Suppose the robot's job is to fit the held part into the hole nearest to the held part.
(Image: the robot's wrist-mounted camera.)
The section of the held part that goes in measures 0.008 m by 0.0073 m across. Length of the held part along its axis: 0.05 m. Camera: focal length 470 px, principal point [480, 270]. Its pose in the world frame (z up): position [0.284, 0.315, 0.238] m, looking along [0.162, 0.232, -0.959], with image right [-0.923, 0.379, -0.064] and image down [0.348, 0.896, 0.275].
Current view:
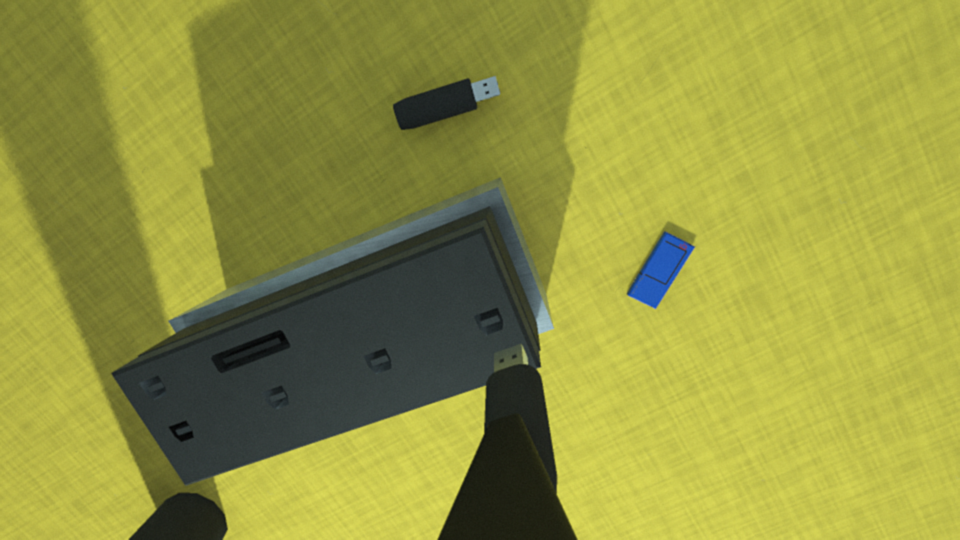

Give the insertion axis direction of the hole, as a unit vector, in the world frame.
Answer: [0.00, 0.00, -1.00]
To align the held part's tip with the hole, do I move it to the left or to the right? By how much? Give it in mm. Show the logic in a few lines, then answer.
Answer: Tip at [512, 358], hole at [489, 322]
Gap along the axis ≈ 29.9 mm
Pushed straight in, it lands at [512, 318]
Its miss has a component of 22.1 px to the right
Scale that way ≈ 2.97 px/mm
Offset = 22.1 / 2.97 = 7.4 mm
So: Left, 7.4 mm
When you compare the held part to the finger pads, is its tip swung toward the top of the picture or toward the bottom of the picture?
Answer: Up
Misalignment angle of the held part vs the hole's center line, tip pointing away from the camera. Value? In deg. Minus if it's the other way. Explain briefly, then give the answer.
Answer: If it were straight, the held part would be seen about 27° from end-on
It's seen about 31° from end-on
Its back end leans 31 - 27 = 4° further from the camera, so its tip points nearer to the camera
So: -4
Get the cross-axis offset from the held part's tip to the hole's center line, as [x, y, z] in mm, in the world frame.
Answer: [7.6, -1.3, 0.0]
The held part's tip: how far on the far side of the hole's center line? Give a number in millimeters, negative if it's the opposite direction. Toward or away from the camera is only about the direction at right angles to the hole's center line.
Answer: -1.9
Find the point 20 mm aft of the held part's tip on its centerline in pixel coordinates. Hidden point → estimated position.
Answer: [515, 402]
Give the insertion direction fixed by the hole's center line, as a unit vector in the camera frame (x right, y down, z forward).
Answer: [0.06, -0.28, 0.96]
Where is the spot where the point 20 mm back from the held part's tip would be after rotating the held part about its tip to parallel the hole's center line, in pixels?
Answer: [512, 397]
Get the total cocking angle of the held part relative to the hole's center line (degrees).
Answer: 4°
